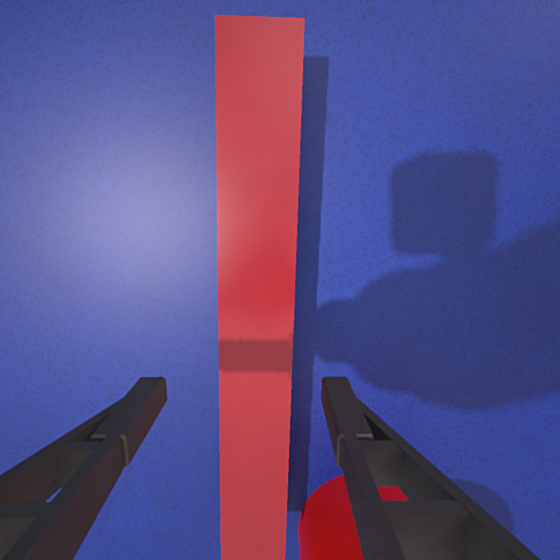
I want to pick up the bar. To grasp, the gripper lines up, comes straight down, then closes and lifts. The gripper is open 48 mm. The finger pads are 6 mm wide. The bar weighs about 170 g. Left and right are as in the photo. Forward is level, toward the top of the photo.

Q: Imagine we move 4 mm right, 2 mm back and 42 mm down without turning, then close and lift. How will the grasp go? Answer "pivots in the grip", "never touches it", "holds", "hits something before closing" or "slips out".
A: holds

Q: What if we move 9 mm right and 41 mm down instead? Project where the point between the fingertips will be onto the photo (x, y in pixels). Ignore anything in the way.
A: [274, 340]

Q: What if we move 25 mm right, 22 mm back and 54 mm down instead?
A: [307, 372]
